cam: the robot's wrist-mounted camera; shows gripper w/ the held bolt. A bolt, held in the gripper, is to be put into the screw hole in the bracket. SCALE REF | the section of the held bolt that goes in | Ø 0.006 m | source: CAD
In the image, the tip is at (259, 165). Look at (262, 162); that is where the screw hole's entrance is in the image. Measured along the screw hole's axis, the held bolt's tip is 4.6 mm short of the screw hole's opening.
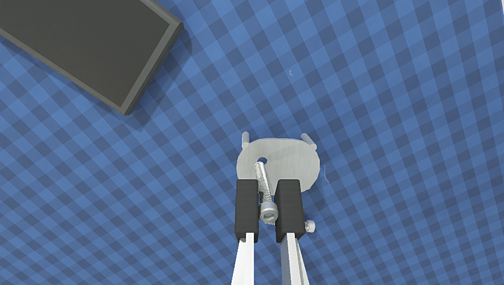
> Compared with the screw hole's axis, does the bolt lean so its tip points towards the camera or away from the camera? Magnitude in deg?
9.3° towards

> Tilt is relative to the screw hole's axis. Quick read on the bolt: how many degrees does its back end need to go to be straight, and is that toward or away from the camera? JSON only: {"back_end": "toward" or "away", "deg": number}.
{"back_end": "toward", "deg": 9.3}

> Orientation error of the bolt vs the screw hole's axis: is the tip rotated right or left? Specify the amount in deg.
1.5° left
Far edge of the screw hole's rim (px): (263, 166)
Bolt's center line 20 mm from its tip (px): (263, 187)
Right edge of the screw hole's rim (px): (267, 161)
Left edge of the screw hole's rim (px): (257, 162)
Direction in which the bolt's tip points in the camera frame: [-0.08, -0.49, 0.87]
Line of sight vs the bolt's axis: 35.2°
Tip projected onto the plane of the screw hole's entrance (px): (258, 162)
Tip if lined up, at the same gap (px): (262, 165)
